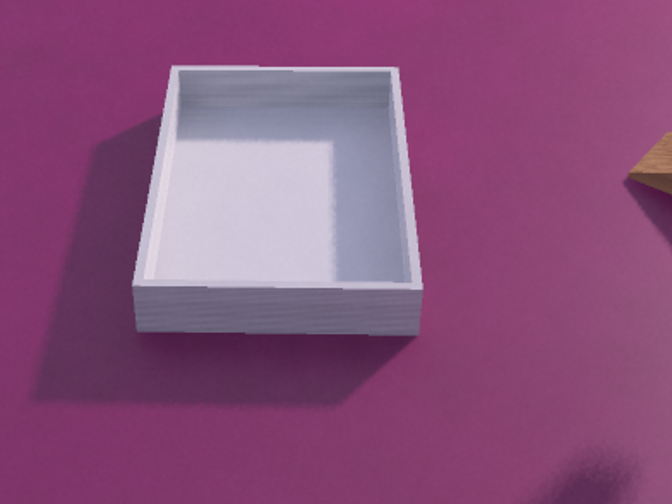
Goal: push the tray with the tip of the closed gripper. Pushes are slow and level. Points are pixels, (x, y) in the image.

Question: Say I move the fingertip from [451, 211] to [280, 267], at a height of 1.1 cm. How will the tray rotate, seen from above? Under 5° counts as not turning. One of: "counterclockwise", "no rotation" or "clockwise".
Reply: clockwise
